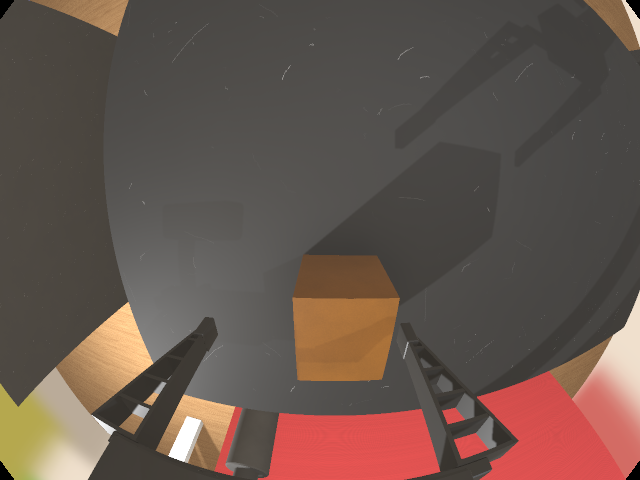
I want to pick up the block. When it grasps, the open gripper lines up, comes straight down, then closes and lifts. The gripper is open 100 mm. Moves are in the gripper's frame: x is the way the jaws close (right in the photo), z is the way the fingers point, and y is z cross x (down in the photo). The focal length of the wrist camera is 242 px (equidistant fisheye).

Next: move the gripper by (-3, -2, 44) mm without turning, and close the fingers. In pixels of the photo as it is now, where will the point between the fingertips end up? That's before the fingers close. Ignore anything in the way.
(304, 290)

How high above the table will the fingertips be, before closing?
32 mm

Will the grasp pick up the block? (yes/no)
no

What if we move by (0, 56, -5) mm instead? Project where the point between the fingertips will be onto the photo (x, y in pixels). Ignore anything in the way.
(307, 401)

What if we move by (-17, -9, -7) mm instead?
(269, 326)

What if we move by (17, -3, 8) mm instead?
(337, 320)

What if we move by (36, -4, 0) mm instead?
(373, 326)

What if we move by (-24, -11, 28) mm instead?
(269, 288)

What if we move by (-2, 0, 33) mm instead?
(306, 301)

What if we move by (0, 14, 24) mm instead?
(308, 327)
